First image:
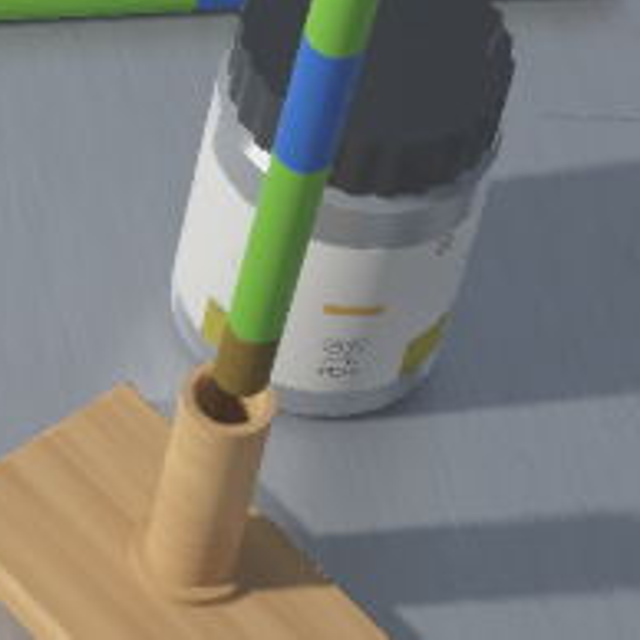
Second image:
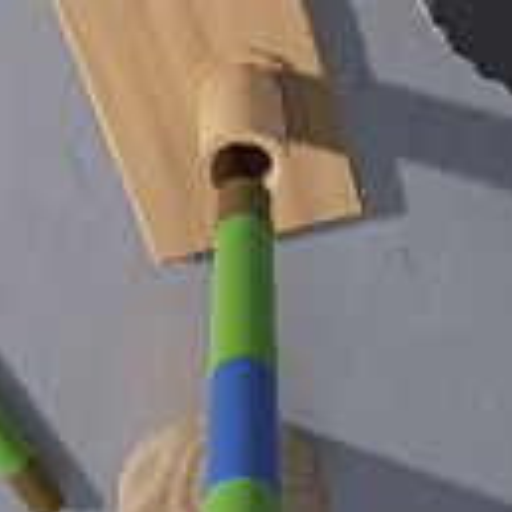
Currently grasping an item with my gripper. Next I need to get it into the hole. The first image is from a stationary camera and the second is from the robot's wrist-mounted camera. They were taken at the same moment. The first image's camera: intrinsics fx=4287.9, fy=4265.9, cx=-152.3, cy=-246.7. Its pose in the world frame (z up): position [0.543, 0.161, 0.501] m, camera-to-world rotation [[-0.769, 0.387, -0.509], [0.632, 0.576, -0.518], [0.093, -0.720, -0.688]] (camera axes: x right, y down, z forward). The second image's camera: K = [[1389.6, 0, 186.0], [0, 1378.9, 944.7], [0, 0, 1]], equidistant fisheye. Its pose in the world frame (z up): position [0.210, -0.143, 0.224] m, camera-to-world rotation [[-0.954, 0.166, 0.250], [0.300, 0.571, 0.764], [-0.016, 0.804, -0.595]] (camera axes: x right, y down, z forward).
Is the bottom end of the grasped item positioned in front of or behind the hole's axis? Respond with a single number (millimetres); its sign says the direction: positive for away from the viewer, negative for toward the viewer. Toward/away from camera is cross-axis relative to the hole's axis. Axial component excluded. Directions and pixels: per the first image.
-1.5

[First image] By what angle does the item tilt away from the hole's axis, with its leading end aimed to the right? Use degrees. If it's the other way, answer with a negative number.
-1

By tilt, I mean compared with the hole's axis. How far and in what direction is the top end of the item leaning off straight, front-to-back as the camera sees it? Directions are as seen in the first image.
3° toward the camera

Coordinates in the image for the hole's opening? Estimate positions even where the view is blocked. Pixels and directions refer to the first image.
(229, 396)

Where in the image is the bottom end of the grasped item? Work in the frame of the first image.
(240, 377)

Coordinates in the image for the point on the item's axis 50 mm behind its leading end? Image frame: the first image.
(301, 159)

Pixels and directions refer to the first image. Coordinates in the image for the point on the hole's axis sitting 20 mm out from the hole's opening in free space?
(251, 308)

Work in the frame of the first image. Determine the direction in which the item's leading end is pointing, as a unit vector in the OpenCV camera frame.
[-0.09, 0.68, 0.72]

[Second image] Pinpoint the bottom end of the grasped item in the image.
(244, 197)

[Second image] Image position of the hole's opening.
(245, 171)

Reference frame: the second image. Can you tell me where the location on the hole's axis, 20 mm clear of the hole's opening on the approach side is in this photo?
(247, 222)

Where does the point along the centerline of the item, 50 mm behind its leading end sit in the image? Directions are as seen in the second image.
(243, 373)

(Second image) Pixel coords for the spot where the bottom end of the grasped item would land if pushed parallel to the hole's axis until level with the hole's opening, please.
(243, 181)

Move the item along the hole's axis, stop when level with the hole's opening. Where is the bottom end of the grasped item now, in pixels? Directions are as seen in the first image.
(233, 406)

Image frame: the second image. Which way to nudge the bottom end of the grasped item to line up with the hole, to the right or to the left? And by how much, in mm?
Right, 0.3 mm
